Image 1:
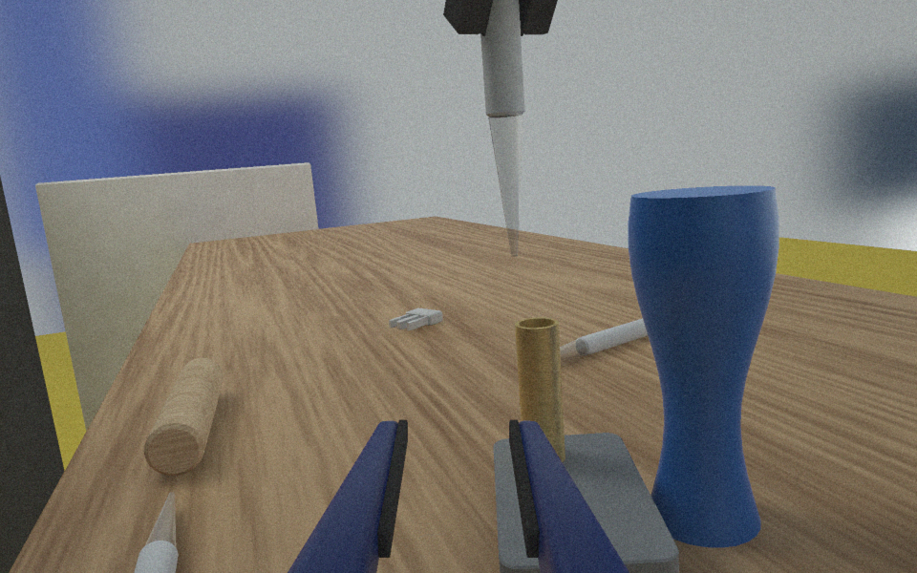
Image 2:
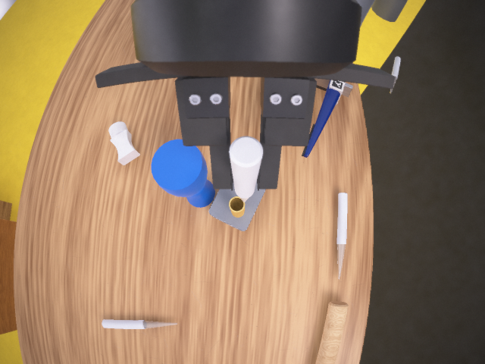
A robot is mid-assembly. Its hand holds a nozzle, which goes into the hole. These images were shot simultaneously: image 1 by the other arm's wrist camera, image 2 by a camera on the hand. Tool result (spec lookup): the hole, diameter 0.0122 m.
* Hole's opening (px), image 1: (536, 323)
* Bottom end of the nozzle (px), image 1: (514, 256)
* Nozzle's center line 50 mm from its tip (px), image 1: (504, 98)
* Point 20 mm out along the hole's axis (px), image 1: (533, 264)
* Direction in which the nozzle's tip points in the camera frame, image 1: [0.08, 0.98, 0.19]
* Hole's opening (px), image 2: (236, 204)
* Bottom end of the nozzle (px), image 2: (244, 200)
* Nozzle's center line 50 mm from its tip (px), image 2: (244, 187)
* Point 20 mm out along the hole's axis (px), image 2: (236, 200)
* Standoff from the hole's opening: 23.8 mm
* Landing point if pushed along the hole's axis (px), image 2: (243, 205)
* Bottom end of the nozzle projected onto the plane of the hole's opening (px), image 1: (518, 325)

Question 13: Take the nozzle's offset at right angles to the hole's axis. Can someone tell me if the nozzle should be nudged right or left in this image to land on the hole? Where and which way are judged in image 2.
It should be nudged left.

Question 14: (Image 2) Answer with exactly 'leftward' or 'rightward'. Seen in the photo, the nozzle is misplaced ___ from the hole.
rightward
